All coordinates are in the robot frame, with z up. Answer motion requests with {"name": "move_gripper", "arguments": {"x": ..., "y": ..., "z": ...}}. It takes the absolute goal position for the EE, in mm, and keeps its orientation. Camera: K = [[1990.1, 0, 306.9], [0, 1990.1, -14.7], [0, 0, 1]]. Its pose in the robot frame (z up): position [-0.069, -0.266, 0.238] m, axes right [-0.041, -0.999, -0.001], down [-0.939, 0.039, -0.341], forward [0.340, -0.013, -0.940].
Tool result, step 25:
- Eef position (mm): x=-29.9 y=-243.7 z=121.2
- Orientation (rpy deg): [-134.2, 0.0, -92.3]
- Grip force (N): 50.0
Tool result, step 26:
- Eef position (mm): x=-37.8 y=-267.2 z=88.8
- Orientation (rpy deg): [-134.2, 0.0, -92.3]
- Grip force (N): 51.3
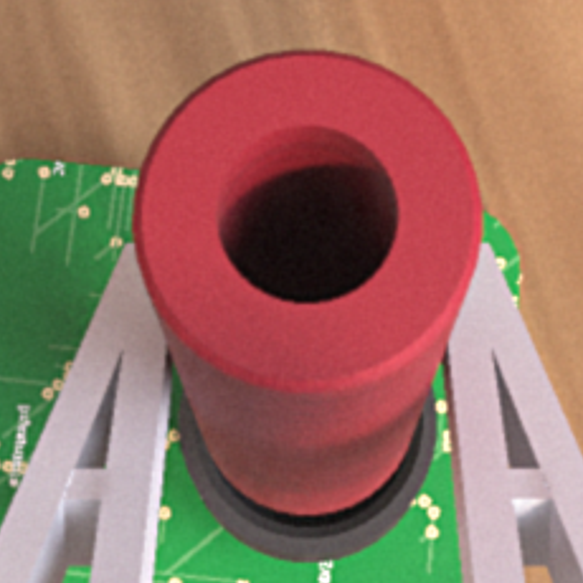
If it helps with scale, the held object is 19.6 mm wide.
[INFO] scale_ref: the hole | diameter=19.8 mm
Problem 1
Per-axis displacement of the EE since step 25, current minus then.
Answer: x=-7.9 y=-23.5 z=-32.4
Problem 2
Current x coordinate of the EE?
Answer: -37.8
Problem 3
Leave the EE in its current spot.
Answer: {"name": "move_gripper", "arguments": {"x": -37.8, "y": -267.2, "z": 88.8}}
